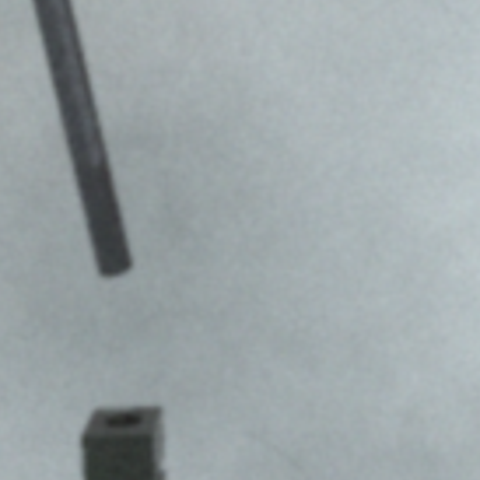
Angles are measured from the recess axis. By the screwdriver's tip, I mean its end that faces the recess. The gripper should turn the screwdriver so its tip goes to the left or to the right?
So the tip goes to the left.
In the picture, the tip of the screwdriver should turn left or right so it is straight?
left
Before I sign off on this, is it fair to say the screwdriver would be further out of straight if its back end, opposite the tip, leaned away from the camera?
No
